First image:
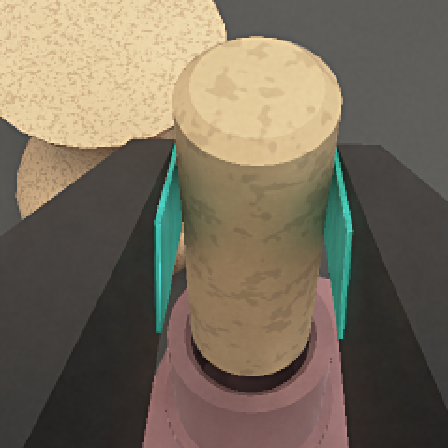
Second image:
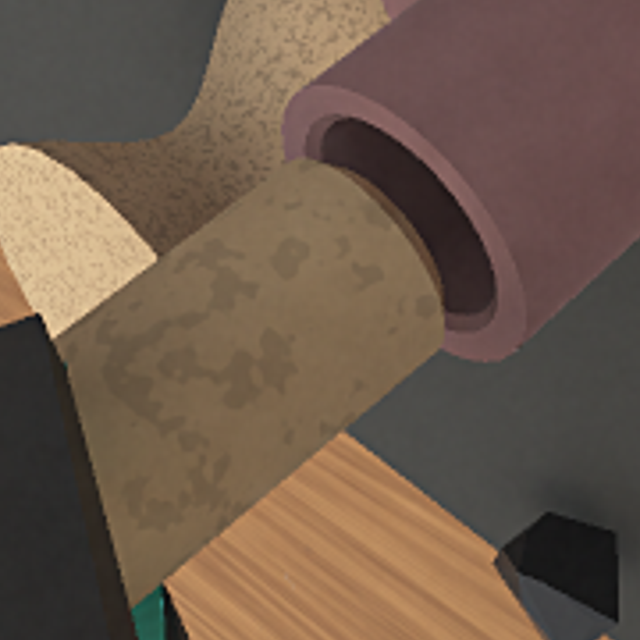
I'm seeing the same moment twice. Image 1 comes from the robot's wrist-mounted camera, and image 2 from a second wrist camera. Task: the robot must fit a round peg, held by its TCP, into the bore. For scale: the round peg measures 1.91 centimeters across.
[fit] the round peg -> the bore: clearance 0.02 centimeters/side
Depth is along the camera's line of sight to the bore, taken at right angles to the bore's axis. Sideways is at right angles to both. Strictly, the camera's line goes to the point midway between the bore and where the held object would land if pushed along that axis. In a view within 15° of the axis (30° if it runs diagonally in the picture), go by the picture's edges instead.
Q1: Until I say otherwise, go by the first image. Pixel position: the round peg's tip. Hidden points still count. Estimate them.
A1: (250, 327)

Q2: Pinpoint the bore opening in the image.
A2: (250, 334)

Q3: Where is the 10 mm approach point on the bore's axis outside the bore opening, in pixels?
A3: (251, 305)

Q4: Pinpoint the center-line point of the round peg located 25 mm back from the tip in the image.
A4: (252, 241)

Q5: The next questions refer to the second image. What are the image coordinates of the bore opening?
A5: (396, 223)

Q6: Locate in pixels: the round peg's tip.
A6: (376, 243)

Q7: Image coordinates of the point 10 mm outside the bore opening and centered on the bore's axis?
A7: (313, 292)

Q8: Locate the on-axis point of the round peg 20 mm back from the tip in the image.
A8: (196, 385)

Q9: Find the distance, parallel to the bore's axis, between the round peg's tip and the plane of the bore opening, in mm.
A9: 2.7 mm

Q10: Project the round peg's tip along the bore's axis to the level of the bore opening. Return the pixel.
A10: (398, 224)

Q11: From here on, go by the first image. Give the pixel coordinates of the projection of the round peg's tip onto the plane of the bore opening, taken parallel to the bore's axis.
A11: (250, 335)

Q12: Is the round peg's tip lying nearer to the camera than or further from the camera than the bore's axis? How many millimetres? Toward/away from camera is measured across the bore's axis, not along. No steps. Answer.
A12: 0.2 mm nearer

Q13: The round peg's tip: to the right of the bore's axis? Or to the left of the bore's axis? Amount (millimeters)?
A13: 0.0 mm

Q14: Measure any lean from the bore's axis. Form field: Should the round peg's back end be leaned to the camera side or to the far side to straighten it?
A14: The back end should be leaned 2° to the camera side.

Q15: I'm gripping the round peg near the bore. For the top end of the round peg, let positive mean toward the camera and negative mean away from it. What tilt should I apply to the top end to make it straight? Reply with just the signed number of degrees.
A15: 2
